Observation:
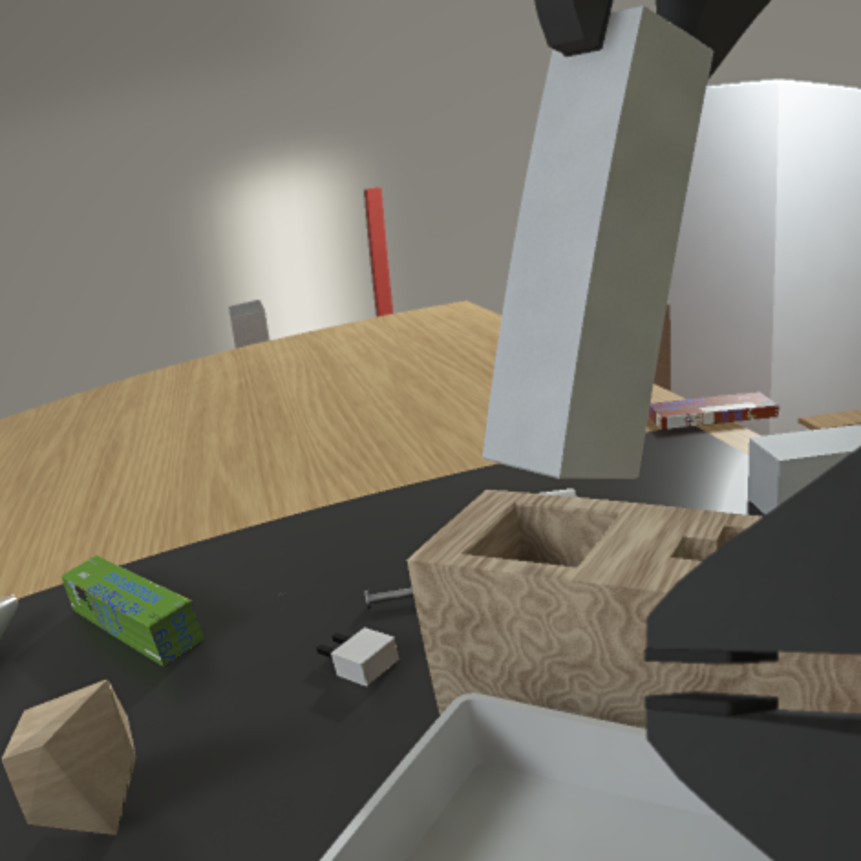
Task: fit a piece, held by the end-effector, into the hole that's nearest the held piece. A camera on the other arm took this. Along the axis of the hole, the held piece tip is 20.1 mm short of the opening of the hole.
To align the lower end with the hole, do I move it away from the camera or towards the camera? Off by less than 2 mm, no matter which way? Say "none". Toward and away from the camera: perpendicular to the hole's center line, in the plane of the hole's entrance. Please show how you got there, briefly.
Lower end at [560, 468], hole at [543, 531]
Gap along the axis ≈ 20.1 mm
Pushed straight in, it lands at [565, 536]
Its miss has a component of 6.3 px towards the camera
Scale that way ≈ 1.57 px/mm
Offset = 6.3 / 1.57 = 4.0 mm
Answer: Away

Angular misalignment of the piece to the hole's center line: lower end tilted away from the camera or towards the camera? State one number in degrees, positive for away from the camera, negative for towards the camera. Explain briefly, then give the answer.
If it were straight, the piece would be seen about 69° from end-on
It's seen about 83° from end-on
Its back end leans 83 - 69 = 14° away from the camera, so its lower end points towards the camera
Answer: -14

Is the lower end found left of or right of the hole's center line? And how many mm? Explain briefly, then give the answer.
Lower end at [560, 468], hole at [543, 531]
Gap along the axis ≈ 20.1 mm
Pushed straight in, it lands at [565, 536]
Its miss has a component of 21.7 px right
Scale that way ≈ 3.58 px/mm
Offset = 21.7 / 3.58 = 6.1 mm
Answer: 6.1 mm right

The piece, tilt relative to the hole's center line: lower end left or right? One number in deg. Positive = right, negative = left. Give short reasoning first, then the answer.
Lower end at [560, 468]
50 mm back along its center line: [588, 282]
If it were straight, that would be at [548, 282]
The difference has a component of 42.3 px right
At about 3.96 px/mm, that's 42.3 / 3.96 = 10.7 mm
Its back end leans asin(10.7 / 50) = 12° that way, so its lower end points left
Answer: -12

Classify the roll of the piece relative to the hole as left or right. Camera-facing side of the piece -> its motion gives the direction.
Left

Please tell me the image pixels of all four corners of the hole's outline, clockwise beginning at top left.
[463, 553], [515, 503], [619, 512], [576, 566]
